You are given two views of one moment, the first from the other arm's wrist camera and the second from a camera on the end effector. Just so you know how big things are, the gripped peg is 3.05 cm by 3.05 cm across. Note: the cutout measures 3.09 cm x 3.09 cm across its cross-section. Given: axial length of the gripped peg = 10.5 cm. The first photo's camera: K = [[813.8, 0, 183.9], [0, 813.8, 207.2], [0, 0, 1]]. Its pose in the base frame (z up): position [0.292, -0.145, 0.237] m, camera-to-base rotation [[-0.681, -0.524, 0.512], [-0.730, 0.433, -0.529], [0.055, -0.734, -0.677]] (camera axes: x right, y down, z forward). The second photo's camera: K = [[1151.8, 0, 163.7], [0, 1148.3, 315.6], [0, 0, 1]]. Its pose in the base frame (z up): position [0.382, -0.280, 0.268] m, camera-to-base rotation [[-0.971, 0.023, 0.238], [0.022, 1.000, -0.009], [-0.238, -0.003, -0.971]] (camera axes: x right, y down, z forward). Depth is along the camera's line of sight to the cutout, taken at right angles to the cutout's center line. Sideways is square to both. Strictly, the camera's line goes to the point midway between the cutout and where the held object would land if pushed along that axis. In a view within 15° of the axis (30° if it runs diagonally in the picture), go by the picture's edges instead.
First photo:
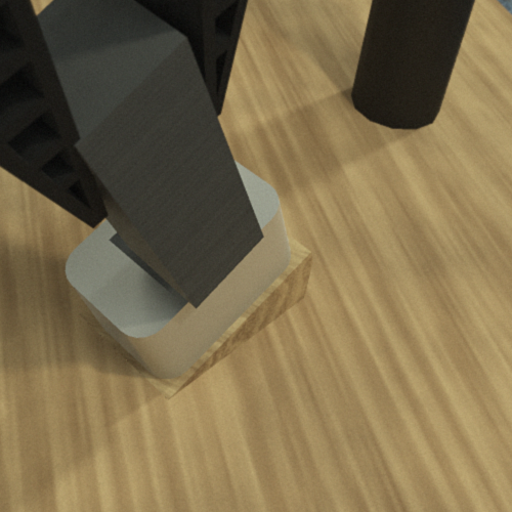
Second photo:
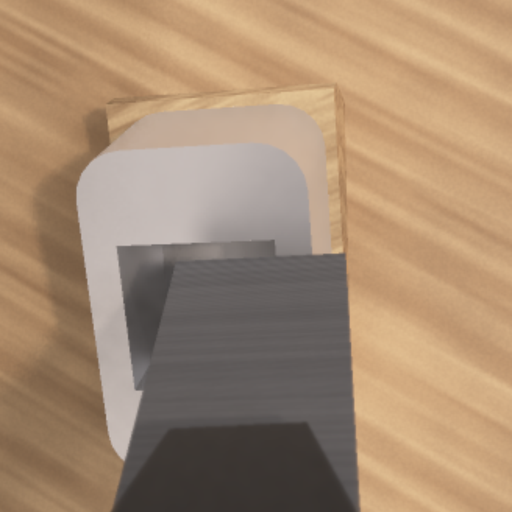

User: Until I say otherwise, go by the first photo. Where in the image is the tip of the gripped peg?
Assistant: [195, 242]
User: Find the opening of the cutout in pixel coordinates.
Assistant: [172, 233]
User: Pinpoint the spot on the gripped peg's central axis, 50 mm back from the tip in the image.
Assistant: [154, 172]
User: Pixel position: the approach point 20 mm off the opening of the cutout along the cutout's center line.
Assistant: [157, 201]
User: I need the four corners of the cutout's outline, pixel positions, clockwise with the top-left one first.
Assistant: [108, 240], [173, 179], [237, 227], [170, 293]
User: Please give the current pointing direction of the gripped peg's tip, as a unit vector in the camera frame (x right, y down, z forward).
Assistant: [0.23, 0.40, 0.89]
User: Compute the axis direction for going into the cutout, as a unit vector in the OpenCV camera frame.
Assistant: [0.21, 0.53, 0.82]
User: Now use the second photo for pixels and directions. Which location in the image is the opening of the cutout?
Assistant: [201, 318]
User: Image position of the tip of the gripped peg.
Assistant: [265, 331]
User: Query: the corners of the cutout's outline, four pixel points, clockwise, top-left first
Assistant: [116, 246], [274, 239], [286, 389], [134, 390]
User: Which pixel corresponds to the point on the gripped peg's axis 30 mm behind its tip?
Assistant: [258, 417]
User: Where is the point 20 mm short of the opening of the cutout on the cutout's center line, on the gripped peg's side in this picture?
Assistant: [181, 358]
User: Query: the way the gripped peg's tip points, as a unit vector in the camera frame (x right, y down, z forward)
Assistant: [0.12, -0.46, 0.88]
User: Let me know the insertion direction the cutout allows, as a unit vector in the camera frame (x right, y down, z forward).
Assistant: [0.21, -0.36, 0.91]
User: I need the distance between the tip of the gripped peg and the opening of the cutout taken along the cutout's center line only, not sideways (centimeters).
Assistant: 0.9 cm
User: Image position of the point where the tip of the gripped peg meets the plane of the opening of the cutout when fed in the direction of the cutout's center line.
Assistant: [271, 315]
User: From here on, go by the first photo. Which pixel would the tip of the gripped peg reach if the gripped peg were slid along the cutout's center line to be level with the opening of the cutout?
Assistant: [201, 255]
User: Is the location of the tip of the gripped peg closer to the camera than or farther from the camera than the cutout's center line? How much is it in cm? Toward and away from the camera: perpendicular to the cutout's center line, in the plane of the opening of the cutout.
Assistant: Closer, 1.2 cm
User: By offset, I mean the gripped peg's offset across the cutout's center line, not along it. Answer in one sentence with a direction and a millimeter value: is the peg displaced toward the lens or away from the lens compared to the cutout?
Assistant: It is displaced 12 mm toward the lens.
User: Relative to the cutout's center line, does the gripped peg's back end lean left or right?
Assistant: Left
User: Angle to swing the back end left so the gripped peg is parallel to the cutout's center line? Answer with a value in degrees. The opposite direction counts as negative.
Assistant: -4
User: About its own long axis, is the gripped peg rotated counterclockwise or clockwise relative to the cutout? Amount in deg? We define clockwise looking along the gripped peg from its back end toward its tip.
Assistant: Clockwise, 1°
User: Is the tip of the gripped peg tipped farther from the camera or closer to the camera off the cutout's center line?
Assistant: Farther
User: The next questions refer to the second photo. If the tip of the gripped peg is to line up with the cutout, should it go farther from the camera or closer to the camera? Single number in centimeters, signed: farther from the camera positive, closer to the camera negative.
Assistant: 0.6
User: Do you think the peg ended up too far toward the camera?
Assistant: Yes
